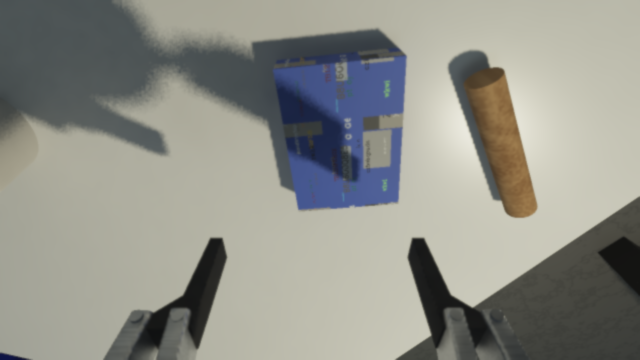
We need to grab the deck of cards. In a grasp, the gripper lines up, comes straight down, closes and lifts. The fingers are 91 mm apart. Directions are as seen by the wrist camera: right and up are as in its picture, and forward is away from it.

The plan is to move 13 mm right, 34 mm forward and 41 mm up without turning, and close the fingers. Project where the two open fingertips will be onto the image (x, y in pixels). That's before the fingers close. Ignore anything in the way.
(263, 167) and (414, 167)

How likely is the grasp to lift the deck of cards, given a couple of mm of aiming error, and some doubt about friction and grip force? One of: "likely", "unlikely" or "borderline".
likely
